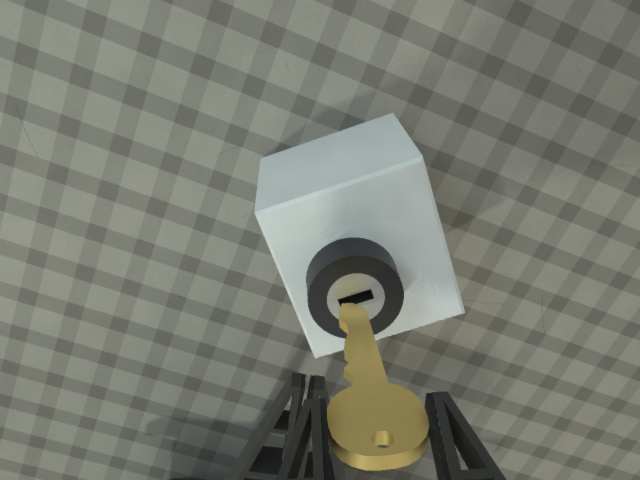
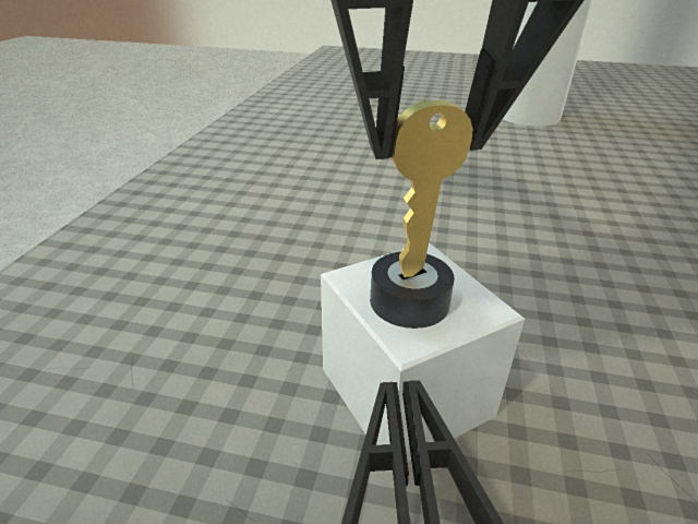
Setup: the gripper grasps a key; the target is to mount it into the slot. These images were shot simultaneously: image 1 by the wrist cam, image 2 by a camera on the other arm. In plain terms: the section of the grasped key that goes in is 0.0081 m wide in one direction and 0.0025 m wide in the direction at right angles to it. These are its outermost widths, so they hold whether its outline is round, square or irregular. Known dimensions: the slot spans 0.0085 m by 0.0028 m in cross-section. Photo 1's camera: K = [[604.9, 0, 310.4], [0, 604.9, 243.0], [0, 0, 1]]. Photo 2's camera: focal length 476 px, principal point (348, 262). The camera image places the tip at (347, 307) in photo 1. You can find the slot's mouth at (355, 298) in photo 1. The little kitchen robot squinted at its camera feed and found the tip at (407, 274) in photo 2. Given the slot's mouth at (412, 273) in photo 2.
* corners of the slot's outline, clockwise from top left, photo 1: (337, 299), (370, 288), (374, 298), (340, 308)
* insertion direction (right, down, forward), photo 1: [-0.04, -0.43, 0.90]
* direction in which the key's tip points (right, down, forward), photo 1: [-0.09, -0.47, 0.88]
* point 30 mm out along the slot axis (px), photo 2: (423, 176)
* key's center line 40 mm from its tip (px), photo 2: (432, 137)
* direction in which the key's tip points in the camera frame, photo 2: [-0.07, 0.80, 0.59]
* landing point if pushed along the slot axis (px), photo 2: (406, 277)
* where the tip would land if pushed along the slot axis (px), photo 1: (346, 304)
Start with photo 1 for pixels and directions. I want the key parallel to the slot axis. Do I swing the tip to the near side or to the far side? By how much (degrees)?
far side, 3.0 deg
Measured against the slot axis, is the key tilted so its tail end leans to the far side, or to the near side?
far side
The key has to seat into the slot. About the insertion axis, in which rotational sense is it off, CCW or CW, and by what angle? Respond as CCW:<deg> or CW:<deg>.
CW:15.8
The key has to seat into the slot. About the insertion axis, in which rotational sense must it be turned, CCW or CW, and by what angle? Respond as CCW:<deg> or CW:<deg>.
CCW:15.8
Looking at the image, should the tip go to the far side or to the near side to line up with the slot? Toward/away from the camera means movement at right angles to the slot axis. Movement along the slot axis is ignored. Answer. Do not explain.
near side
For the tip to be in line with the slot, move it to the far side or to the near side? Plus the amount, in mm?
near side, 1 mm
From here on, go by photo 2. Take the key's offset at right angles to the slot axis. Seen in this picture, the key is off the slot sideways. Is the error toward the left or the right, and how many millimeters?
Toward the left, 2 mm
